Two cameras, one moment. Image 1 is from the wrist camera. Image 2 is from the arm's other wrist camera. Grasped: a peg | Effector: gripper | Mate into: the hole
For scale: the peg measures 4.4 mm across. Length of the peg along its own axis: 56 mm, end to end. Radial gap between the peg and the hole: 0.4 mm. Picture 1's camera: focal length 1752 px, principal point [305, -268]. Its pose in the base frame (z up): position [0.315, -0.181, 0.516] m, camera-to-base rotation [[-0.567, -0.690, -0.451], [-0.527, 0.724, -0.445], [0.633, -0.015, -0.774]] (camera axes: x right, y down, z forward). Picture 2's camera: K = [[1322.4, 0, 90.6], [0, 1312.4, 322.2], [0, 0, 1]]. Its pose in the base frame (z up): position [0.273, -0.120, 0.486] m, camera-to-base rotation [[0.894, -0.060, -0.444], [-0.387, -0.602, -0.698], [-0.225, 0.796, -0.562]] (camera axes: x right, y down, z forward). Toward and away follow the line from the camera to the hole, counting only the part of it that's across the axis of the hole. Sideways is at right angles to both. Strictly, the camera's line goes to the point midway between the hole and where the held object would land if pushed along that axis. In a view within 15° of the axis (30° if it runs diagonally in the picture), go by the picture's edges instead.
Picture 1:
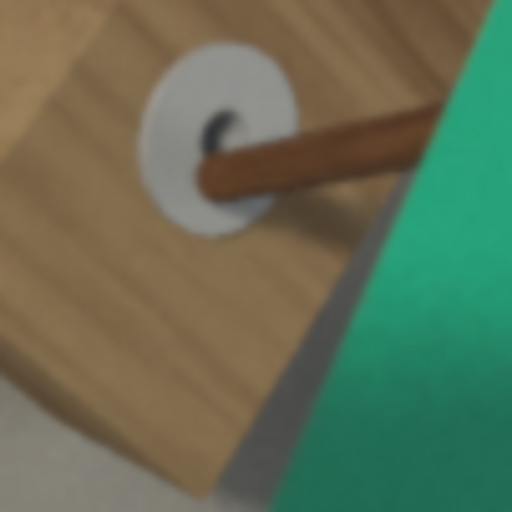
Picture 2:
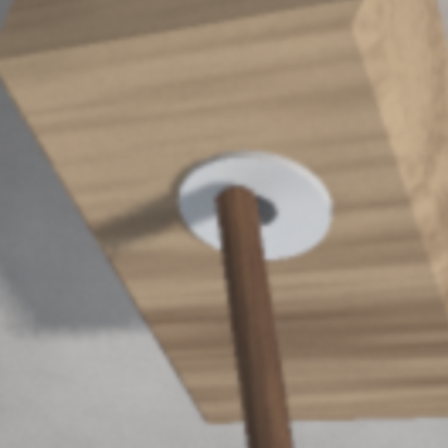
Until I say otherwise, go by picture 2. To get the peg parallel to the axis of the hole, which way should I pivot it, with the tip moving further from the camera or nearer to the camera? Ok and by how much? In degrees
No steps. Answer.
4° further

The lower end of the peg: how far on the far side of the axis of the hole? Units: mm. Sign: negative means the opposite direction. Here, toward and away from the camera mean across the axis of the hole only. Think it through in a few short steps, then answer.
Picture 2: tip at [234, 195], hole at [253, 210]
Picture 1: tip at [213, 179], hole at [224, 139]
Let g be the gap along the axis, d the offset away from picture 2's camera, and s the offset to the right in picture 2
s ≈ -2.3 mm
In picture 2 it looks -1.2 mm out along the axis: 0.76 g + 0.65 d + 0.01 s = -1.2
In picture 1 it looks 3.5 mm across the axis (down is positive): -0.65 d - 0.76 s = 3.5
Solving: g = 0.8 mm, d = -2.7 mm
Answer: -2.7

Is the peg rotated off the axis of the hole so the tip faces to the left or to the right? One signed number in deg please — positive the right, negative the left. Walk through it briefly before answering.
Tip at [234, 195]
20 mm back along its center line: [257, 357]
If it were straight, that would be at [201, 345]
The difference has a component of 57.9 px to the right
At about 10.22 px/mm, that's 57.9 / 10.22 = 5.7 mm
Its tail end leans asin(5.7 / 20) = 17° that way, so its tip points to the left
Answer: -17
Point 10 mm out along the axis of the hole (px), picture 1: [296, 158]
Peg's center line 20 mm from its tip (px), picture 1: [350, 151]
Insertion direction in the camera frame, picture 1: [-0.63, 0.01, 0.77]
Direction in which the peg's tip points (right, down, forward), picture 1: [-0.57, 0.30, 0.76]
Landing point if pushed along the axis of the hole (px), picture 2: [235, 190]
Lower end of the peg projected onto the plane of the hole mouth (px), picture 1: [209, 177]
